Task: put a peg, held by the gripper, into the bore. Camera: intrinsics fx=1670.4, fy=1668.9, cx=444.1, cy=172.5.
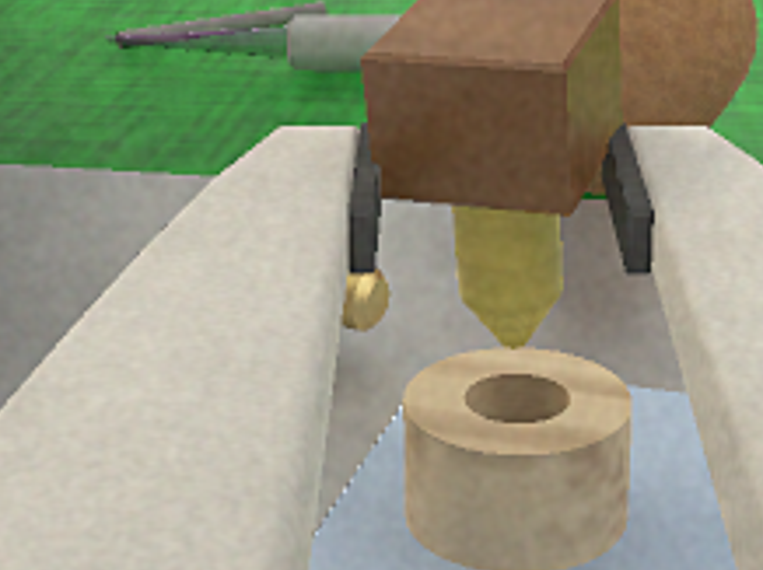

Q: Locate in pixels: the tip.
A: (514, 342)
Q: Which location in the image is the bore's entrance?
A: (517, 398)
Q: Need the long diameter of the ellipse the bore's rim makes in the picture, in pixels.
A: 106
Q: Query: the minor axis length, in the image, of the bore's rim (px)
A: 49
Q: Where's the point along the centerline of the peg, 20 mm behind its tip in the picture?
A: (502, 155)
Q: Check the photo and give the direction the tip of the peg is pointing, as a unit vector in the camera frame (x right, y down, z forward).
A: [0.07, 0.89, 0.44]
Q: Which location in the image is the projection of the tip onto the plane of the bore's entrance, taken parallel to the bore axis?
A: (512, 441)
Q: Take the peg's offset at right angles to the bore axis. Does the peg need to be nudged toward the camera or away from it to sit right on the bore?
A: Away from it
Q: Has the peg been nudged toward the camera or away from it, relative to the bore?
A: Toward it
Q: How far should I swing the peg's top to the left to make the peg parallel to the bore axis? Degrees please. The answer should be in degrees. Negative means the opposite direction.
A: -4
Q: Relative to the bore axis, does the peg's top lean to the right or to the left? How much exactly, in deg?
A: 4° left
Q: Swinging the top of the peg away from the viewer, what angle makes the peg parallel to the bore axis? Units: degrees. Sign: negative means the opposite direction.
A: +6
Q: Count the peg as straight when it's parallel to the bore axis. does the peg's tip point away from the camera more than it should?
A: yes
